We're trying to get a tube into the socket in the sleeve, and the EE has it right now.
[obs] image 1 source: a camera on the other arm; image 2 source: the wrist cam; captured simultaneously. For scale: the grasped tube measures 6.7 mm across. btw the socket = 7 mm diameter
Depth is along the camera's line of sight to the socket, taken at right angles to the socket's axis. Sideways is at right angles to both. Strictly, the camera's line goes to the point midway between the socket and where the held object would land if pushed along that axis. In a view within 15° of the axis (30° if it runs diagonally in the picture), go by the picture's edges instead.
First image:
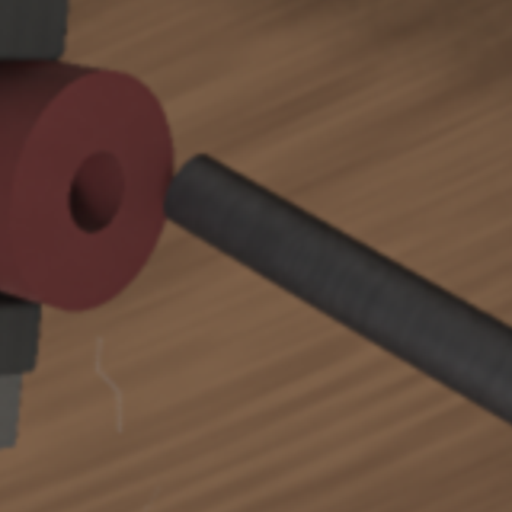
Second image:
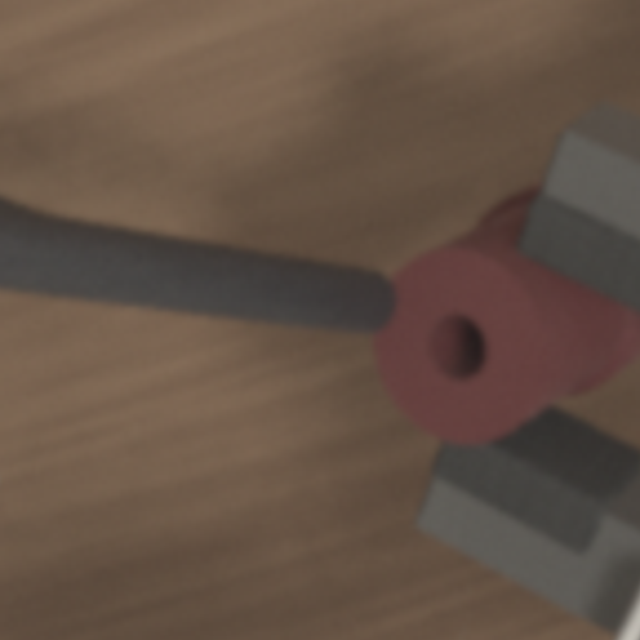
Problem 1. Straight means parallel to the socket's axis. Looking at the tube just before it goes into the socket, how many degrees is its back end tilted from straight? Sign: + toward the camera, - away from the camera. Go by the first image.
-9.0°
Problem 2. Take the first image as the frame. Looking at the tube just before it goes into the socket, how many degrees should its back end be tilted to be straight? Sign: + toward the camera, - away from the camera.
+9.0°
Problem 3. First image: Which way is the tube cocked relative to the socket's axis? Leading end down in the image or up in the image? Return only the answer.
up
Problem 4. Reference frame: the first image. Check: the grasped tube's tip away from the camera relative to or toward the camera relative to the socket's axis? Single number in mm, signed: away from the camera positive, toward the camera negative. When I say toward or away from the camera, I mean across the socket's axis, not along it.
+10.6
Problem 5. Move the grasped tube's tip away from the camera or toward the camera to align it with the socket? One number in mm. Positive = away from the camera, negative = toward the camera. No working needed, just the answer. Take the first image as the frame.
-10.6
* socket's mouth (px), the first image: (97, 192)
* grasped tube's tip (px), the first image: (188, 187)
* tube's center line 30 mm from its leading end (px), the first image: (474, 354)
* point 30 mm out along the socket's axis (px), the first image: (411, 265)
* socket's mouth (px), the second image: (457, 347)
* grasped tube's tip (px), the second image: (368, 302)
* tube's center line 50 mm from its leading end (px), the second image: (92, 261)
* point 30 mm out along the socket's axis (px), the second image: (301, 434)
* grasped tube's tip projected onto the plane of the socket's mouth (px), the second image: (374, 299)
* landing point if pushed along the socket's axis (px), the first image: (177, 185)
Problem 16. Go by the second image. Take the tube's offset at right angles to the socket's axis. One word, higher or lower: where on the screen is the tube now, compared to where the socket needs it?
higher
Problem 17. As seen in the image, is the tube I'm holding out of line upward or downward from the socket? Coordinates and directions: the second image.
upward
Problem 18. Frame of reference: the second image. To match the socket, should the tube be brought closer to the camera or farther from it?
Closer
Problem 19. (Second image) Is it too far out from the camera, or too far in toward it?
Too far out from the camera, 6.7 mm.
